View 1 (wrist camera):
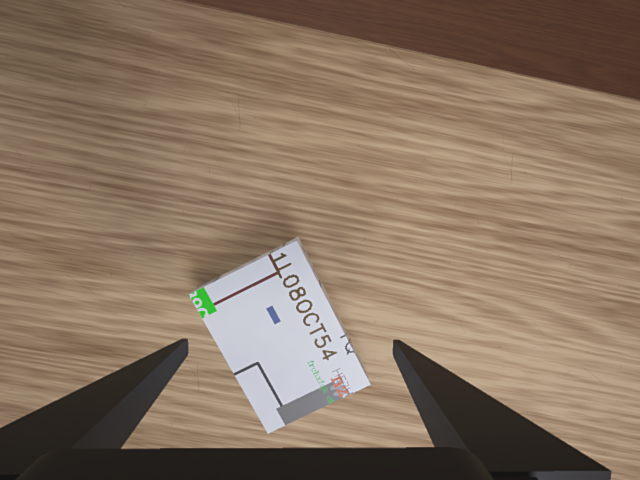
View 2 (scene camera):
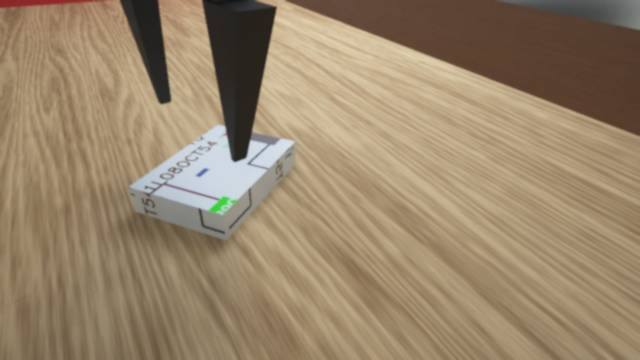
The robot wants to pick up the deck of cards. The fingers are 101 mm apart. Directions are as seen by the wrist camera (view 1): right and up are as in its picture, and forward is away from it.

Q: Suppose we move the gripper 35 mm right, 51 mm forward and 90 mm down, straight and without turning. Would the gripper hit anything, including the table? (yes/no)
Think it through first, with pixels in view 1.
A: Path of the gripper's tip: [291, 346] to [351, 457]
Height above the table: 45 mm to 5 mm
Nothing is in the way.
Answer: no

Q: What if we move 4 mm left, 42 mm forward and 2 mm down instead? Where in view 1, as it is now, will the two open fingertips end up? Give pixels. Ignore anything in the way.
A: [210, 326] and [372, 327]

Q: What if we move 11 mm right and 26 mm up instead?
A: [210, 292] and [414, 293]

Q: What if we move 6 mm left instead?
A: [176, 346] and [380, 346]

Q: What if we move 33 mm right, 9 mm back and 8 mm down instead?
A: [252, 369] and [467, 369]

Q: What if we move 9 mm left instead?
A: [169, 346] and [373, 346]

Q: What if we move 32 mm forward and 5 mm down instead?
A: [210, 337] and [380, 338]
